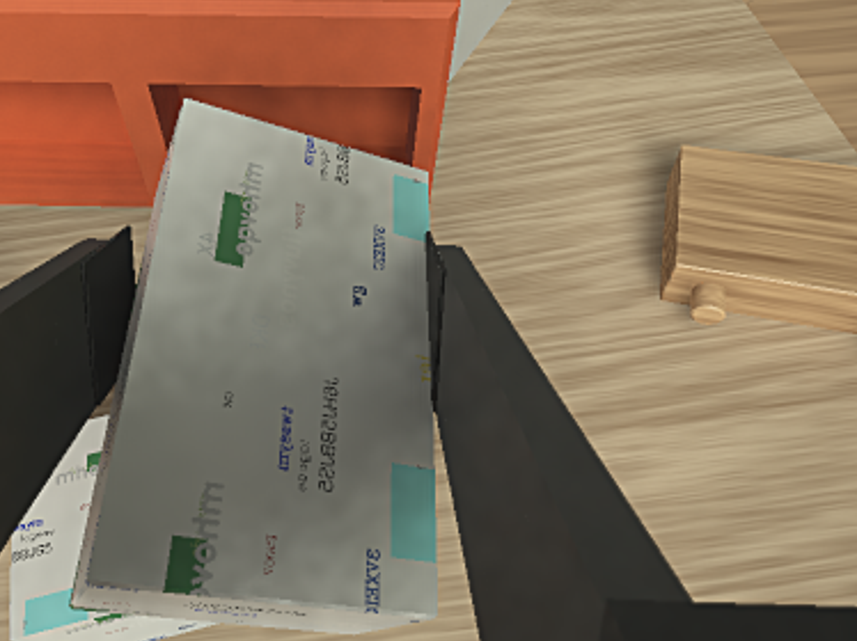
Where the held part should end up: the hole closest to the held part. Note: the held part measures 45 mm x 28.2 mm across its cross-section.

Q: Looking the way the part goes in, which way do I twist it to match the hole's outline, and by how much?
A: Counterclockwise, 22°
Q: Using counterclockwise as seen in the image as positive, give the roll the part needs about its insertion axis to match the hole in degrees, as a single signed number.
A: 22
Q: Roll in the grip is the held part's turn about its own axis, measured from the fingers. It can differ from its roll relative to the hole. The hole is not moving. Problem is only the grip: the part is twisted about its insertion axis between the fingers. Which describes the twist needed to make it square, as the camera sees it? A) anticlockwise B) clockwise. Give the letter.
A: A
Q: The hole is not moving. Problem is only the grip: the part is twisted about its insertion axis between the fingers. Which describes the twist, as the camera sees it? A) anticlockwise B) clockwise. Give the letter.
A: B
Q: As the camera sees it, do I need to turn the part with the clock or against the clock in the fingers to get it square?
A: against
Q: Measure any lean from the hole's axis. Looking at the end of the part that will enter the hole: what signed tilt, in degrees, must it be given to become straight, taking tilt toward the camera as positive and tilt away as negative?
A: -2°
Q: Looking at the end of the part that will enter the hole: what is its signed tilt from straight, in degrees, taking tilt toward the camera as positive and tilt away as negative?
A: 2°
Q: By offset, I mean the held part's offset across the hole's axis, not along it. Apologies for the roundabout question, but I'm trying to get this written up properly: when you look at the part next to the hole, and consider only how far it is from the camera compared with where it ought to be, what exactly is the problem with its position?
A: It's too close to the camera
